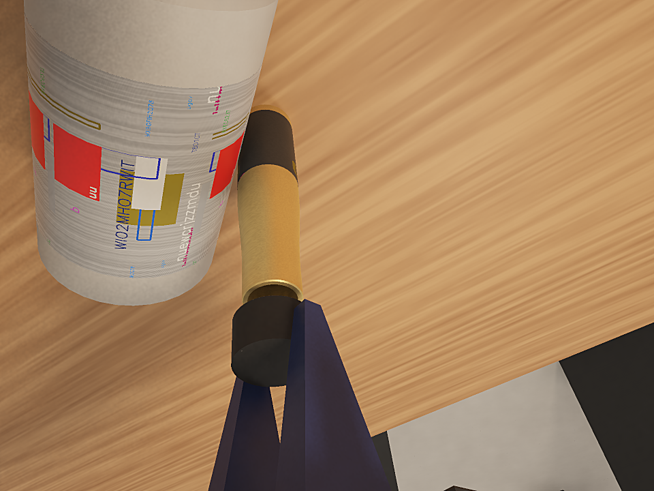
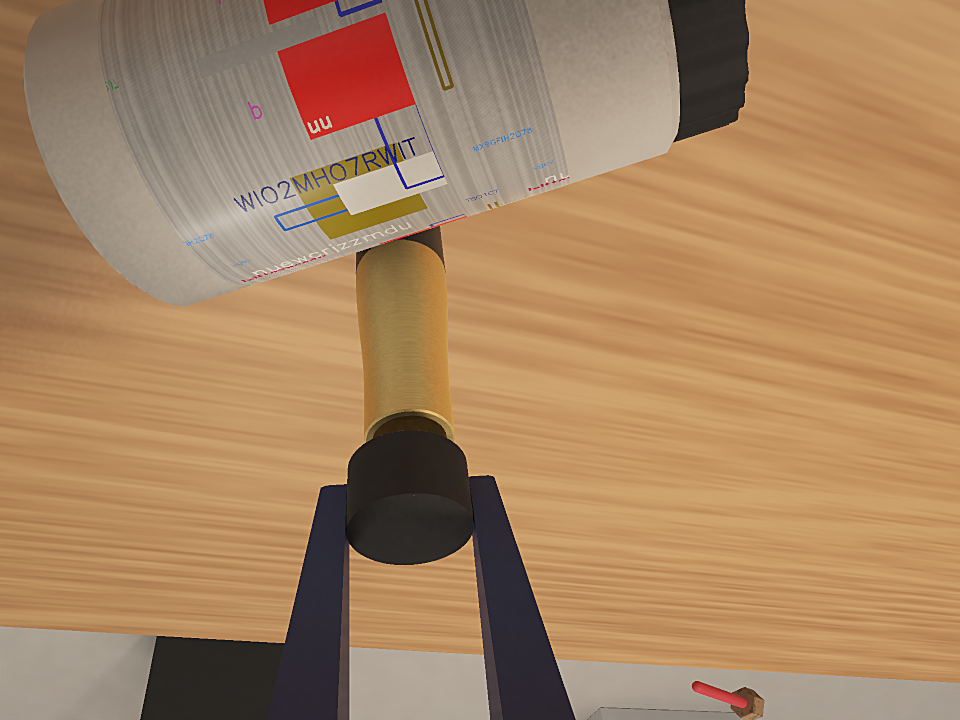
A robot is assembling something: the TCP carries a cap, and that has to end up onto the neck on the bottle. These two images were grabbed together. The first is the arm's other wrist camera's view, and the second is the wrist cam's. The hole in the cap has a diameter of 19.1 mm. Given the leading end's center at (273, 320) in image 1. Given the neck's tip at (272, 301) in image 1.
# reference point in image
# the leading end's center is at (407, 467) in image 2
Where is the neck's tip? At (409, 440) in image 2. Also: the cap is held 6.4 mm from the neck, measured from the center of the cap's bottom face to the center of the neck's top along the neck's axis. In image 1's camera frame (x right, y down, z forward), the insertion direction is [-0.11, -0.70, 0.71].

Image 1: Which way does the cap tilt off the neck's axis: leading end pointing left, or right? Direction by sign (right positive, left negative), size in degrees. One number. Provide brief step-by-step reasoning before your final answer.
Leading end at (273, 320)
10 mm back along its center line: (274, 351)
If it were straight, that would be at (274, 351)
The difference has a component of 0.1 px left
At about 3.85 px/mm, that's 0.1 / 3.85 = 0.0 mm
Its back end leans asin(0.0 / 10) = 0° that way
Answer: 0
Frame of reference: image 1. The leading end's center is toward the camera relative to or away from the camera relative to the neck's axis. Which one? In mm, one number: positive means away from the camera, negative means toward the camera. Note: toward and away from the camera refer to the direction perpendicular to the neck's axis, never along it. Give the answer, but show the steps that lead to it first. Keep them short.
Image 1: leading end at (273, 320), neck at (272, 301)
Image 2: leading end at (407, 467), neck at (409, 440)
Let g be the gap along the axis, d the offset away from image 1's camera, and s the offset to the right in image 1
s ≈ -0.1 mm
In image 1 it looks 5.4 mm out along the axis: 0.77 g + 0.64 d = 5.4
In image 2 it looks -0.7 mm across the axis (right is positive): -0.83 d + 0.56 s = -0.7
Solving: g = 6.4 mm, d = 0.8 mm
Answer: +0.8
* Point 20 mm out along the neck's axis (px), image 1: (275, 361)
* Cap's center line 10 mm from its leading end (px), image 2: (409, 512)
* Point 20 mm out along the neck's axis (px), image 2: (414, 528)
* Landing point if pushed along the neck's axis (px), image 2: (406, 441)
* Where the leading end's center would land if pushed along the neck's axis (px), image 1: (272, 302)
